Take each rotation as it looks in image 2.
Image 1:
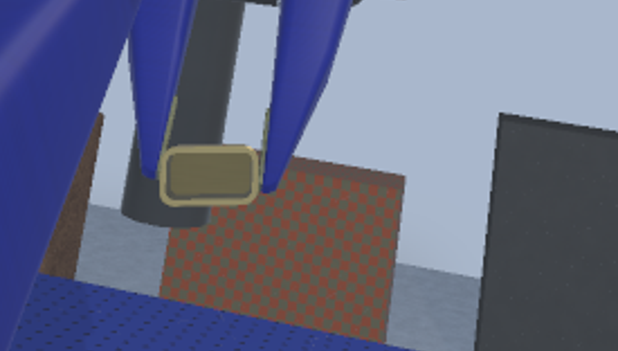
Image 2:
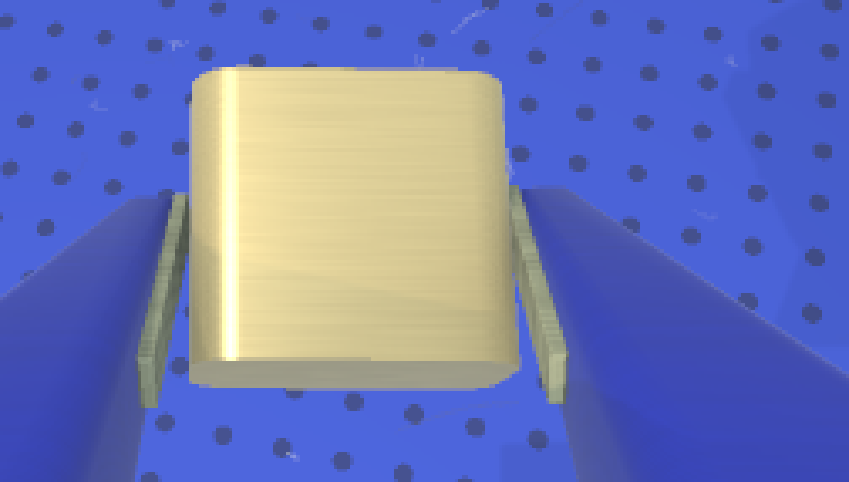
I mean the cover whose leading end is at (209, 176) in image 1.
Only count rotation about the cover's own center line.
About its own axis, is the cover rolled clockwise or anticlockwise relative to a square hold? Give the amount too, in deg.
clockwise, 8°
